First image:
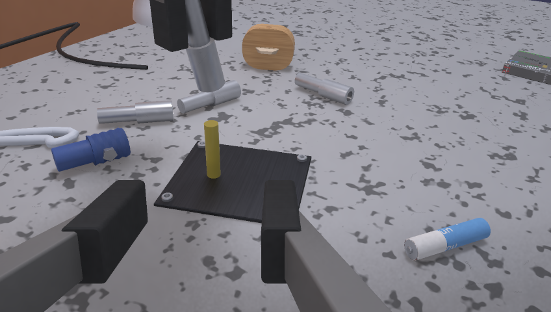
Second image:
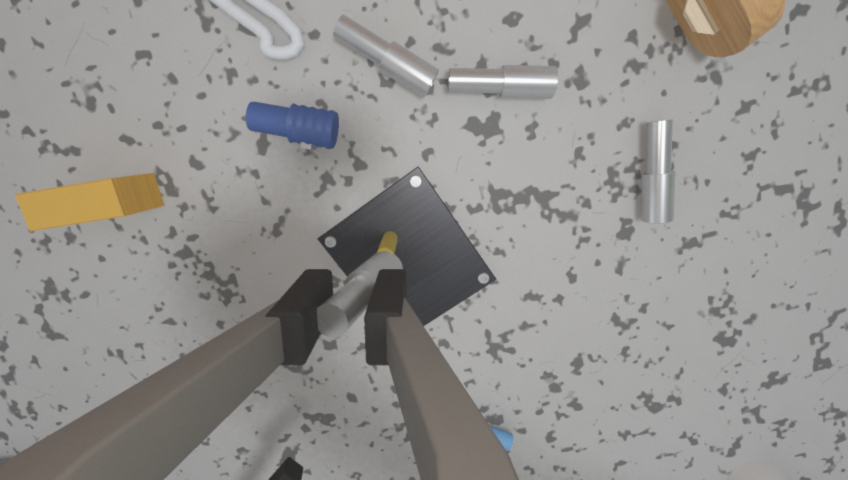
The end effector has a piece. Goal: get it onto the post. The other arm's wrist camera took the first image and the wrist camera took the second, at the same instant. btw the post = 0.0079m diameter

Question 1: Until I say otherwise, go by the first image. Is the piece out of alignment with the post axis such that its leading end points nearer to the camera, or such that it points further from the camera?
further

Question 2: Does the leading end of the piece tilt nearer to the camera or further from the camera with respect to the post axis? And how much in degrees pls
8.7° further

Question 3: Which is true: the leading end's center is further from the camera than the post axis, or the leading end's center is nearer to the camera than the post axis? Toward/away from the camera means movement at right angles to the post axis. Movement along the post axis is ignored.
further

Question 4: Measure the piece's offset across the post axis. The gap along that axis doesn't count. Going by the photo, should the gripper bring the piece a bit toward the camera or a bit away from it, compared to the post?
A bit toward the camera, 2 mm.

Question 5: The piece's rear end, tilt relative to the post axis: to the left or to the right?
left
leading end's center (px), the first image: (211, 84)
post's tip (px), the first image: (211, 123)
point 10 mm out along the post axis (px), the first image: (210, 106)
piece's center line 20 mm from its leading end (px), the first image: (201, 50)
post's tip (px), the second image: (384, 255)
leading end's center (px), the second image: (385, 268)
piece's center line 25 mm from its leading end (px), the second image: (362, 290)
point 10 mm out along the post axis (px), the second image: (383, 262)
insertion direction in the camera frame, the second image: [0.00, -0.26, 0.97]
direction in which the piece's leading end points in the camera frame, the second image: [0.24, -0.26, 0.93]
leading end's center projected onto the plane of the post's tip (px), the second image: (389, 253)
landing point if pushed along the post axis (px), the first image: (213, 121)

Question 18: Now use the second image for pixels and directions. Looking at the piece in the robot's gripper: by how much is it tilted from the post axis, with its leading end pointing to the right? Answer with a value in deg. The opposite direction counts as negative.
13.3
